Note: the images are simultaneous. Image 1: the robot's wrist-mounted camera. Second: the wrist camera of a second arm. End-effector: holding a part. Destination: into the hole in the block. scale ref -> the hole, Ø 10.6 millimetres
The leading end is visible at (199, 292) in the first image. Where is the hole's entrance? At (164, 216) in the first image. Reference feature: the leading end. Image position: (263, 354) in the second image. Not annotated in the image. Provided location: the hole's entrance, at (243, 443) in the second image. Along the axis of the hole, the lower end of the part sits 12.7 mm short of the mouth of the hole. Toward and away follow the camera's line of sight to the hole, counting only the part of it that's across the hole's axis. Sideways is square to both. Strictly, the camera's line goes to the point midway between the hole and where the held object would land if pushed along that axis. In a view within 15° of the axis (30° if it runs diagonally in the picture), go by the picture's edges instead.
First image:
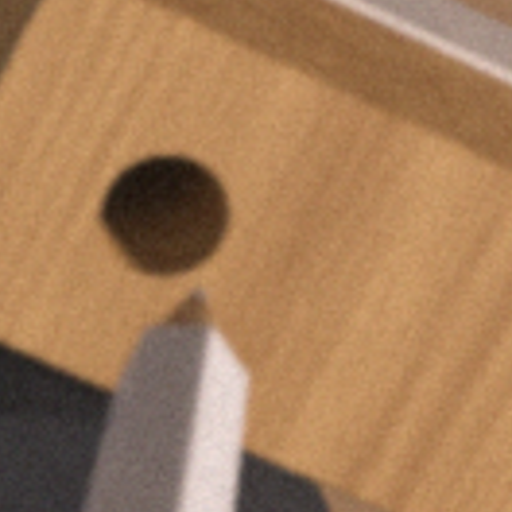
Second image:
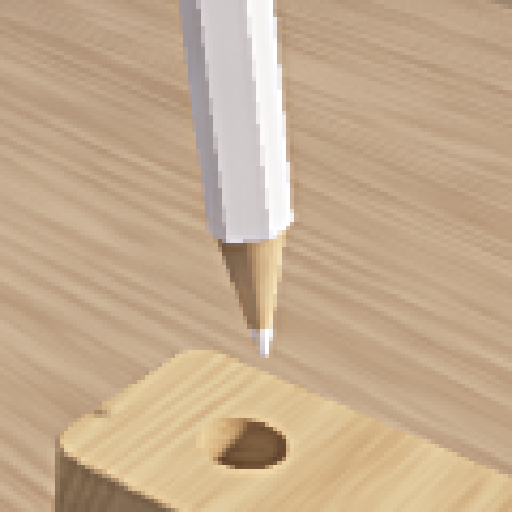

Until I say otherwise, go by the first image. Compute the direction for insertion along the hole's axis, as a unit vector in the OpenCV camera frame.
[-0.01, -0.25, 0.97]

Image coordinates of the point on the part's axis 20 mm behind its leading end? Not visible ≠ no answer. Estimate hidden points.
(177, 408)

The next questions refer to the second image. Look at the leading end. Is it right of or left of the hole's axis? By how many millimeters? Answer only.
0.8 mm right

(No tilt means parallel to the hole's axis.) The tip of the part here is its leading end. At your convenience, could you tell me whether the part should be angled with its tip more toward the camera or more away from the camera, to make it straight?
Away

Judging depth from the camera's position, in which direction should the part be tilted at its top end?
Toward the camera's position

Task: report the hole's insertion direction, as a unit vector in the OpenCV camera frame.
[-0.03, 0.79, 0.62]

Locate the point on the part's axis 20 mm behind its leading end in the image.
(244, 181)

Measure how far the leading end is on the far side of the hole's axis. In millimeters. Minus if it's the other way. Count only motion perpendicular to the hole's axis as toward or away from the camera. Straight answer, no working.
-1.0

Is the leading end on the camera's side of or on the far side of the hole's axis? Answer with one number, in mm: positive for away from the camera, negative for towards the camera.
-1.0

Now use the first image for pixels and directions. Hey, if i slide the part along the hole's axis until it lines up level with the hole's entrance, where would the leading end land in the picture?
(174, 227)

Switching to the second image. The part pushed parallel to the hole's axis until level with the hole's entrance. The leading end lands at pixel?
(248, 449)

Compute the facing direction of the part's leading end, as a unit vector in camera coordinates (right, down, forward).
[0.19, 0.82, 0.55]

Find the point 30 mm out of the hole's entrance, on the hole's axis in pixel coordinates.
(279, 204)

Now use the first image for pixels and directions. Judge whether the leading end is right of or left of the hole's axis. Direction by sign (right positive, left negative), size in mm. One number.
0.4
